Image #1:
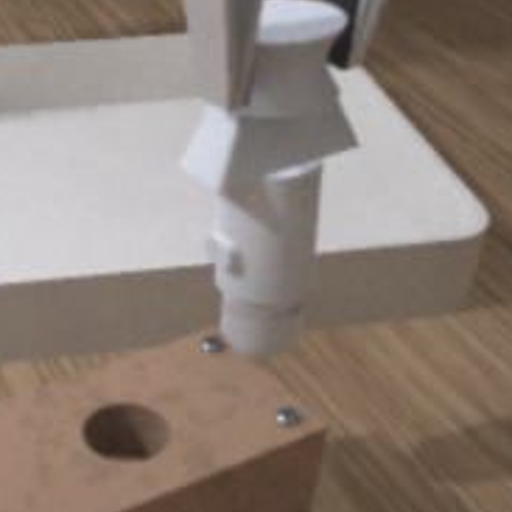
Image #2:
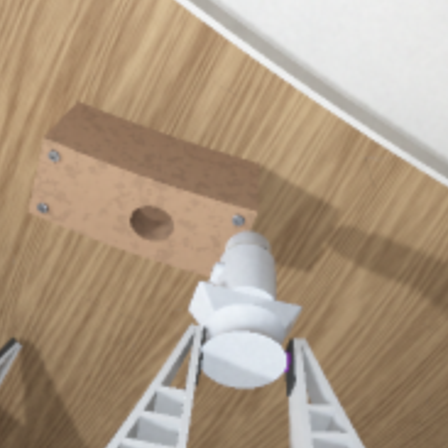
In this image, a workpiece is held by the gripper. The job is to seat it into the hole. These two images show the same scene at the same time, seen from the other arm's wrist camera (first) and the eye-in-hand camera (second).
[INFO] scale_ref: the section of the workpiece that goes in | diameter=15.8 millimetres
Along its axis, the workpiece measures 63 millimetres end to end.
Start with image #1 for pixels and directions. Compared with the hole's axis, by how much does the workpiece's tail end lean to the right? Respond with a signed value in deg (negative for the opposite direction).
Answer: -4
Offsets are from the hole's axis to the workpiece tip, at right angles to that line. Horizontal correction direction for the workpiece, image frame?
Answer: left
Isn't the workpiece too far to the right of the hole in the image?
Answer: Yes
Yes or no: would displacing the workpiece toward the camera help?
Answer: Yes
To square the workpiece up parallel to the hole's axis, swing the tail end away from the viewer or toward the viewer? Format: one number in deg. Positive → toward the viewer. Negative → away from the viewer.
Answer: +3
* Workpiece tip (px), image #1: (260, 339)
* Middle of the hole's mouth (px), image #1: (126, 431)
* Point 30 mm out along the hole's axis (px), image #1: (131, 300)
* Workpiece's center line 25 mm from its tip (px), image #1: (266, 228)
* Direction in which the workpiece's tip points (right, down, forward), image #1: [0.05, 0.78, 0.62]
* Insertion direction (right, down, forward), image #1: [-0.01, 0.74, 0.67]
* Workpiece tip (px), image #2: (248, 245)
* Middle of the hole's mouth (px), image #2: (151, 224)
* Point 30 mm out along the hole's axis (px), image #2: (134, 272)
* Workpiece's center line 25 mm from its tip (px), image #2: (246, 283)
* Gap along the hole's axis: 4.4 mm
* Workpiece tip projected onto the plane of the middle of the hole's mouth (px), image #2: (248, 238)
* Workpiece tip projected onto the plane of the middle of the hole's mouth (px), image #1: (258, 357)
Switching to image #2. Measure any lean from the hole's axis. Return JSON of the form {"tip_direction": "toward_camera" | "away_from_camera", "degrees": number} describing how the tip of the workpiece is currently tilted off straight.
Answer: {"tip_direction": "away_from_camera", "degrees": 5}
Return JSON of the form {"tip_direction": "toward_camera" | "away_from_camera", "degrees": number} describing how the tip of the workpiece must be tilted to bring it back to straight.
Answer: {"tip_direction": "toward_camera", "degrees": 5}
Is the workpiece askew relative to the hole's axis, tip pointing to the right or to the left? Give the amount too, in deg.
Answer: 1 degree right
